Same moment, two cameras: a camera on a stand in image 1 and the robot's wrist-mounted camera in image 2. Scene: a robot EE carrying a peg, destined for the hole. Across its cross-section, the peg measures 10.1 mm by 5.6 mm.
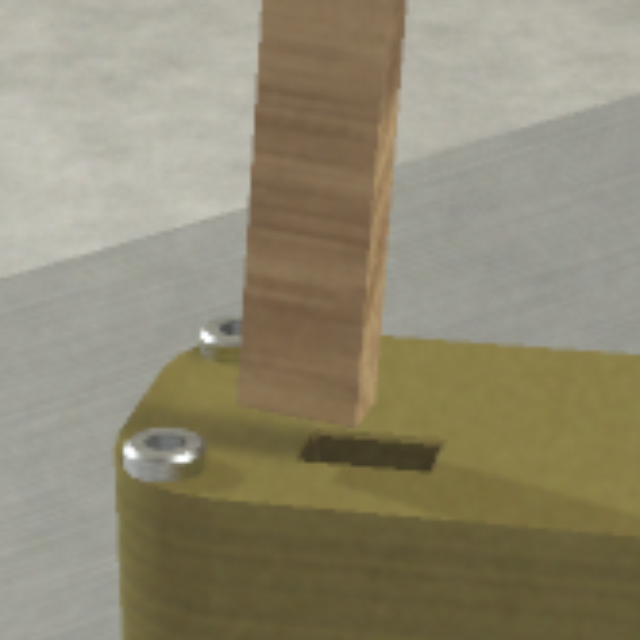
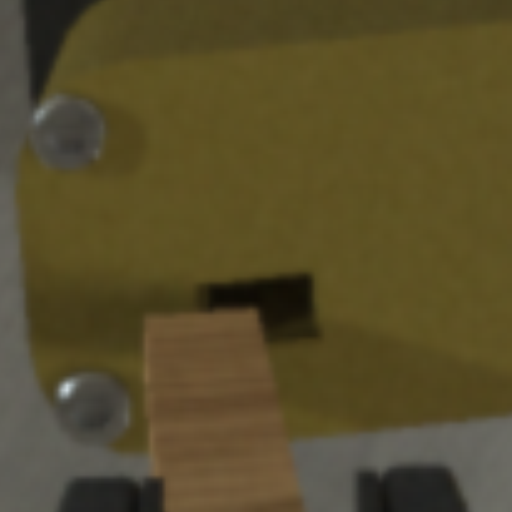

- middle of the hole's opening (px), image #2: [259, 313]
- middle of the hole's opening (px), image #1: [372, 450]
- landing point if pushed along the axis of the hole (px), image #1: [306, 447]
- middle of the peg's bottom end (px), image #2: [201, 344]
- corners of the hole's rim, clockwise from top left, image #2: [200, 287], [311, 275], [317, 339], [206, 351]
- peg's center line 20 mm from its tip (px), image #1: [322, 176]
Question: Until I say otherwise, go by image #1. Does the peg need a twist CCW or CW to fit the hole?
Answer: It needs a 4° twist CCW.
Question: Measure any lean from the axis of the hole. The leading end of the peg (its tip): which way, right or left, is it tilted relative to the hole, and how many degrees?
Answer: Left, 5°
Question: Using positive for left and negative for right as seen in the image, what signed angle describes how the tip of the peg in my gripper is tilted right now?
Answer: 5°
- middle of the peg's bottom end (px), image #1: [305, 403]
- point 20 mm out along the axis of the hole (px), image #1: [369, 221]
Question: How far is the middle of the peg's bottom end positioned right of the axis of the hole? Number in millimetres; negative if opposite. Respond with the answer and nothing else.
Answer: -5
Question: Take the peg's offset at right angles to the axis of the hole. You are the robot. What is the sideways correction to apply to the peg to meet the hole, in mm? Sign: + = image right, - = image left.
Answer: +5 mm
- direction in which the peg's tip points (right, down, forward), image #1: [-0.01, 0.92, 0.39]
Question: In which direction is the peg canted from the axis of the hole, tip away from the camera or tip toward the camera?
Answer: away
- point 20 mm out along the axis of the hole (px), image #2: [262, 416]
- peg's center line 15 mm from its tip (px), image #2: [213, 424]
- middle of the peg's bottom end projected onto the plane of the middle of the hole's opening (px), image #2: [202, 326]
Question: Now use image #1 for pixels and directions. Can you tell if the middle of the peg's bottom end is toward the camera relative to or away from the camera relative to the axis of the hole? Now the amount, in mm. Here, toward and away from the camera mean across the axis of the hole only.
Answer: 1 mm away
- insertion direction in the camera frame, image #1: [0.07, 0.94, 0.35]
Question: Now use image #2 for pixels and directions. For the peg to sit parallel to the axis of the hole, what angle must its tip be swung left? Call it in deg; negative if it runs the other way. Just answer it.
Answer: -5
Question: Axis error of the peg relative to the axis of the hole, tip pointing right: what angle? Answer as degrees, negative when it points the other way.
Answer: -5
